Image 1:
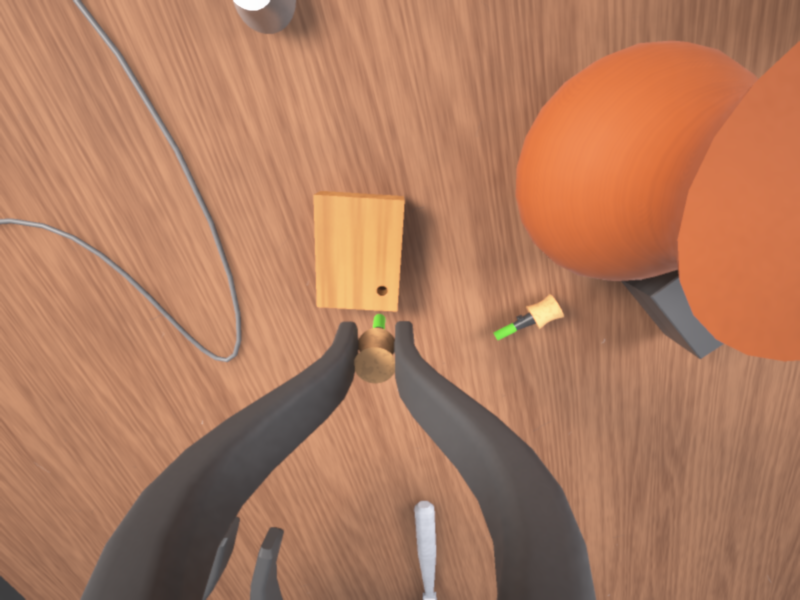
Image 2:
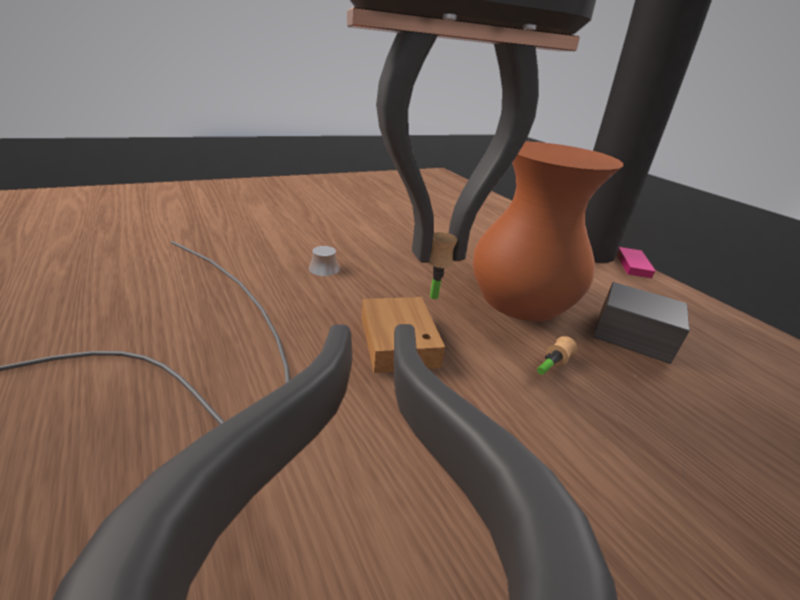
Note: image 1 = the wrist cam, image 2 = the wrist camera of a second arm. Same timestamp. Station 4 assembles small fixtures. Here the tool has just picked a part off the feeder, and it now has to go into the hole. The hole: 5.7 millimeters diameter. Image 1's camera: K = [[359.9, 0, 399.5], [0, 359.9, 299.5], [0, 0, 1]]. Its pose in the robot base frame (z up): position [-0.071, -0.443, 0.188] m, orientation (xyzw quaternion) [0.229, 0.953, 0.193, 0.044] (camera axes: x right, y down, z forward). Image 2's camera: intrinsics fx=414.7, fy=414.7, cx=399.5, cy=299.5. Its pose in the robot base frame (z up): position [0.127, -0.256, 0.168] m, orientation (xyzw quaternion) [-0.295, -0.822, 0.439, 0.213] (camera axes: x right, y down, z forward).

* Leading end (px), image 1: (379, 318)
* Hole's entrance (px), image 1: (382, 291)
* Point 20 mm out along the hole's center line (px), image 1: (380, 307)
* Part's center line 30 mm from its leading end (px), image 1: (376, 355)
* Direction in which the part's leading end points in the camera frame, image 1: [-0.01, -0.39, 0.92]
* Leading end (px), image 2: (434, 297)
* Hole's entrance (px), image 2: (426, 336)
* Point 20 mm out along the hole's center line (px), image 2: (431, 309)
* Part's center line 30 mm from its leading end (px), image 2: (441, 249)
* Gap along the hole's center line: 2.93 cm
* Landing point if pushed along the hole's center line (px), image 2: (427, 338)
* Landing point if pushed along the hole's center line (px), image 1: (382, 293)
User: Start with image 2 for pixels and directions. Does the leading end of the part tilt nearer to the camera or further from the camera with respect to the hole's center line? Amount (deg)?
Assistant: 0 deg
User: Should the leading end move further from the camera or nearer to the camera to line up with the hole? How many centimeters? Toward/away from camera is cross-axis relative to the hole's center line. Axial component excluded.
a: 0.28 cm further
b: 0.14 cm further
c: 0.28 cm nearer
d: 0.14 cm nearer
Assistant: b
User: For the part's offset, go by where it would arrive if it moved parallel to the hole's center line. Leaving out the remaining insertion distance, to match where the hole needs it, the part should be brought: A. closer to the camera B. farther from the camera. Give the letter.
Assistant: B
